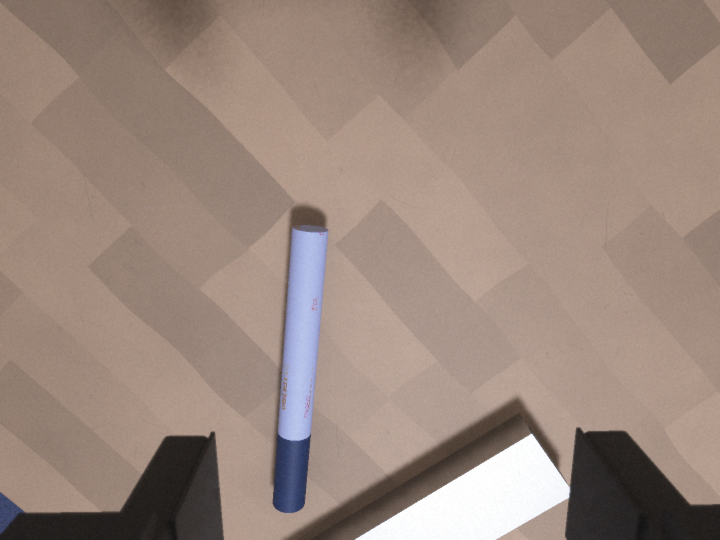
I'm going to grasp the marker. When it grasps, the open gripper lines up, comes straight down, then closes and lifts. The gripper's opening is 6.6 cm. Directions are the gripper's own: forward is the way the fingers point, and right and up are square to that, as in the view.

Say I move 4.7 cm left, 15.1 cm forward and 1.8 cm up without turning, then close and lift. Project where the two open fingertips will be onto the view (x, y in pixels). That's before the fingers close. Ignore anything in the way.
[190, 235] and [340, 234]

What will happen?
It's held firmly, and lifts cleanly.
